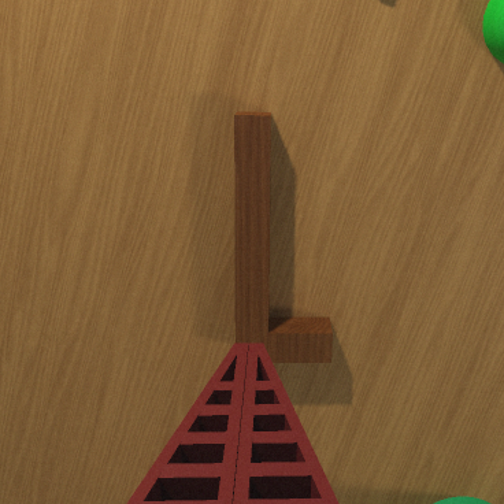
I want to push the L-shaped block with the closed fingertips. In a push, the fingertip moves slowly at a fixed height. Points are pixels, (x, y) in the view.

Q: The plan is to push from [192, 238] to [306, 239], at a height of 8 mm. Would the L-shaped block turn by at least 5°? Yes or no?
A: Yes
